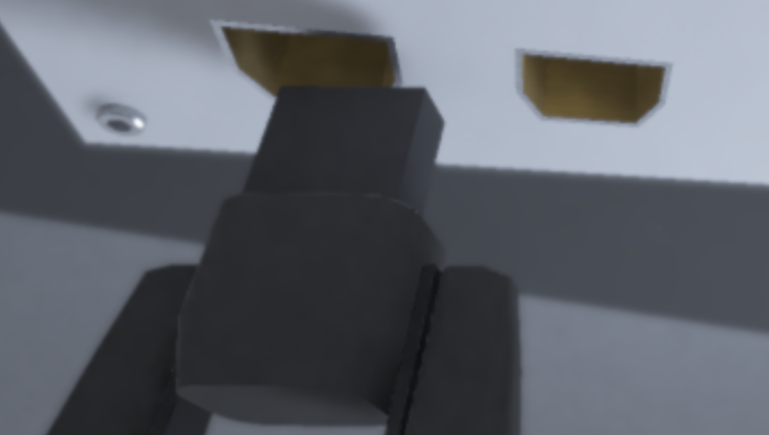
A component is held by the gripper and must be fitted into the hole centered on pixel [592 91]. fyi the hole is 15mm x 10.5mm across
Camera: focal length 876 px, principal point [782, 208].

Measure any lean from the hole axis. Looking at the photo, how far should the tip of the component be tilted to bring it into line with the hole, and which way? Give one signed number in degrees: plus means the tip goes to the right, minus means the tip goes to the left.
-4°
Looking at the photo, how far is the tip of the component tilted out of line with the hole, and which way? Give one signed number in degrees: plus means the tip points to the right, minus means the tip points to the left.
4°
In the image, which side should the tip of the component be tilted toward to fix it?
Left
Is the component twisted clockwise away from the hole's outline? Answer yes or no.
No
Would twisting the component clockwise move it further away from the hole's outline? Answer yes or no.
No
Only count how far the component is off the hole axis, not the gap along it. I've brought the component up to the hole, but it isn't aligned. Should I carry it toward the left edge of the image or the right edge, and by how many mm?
The right edge, 21.8 mm
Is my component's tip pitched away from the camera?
No.
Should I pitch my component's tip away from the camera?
Yes.
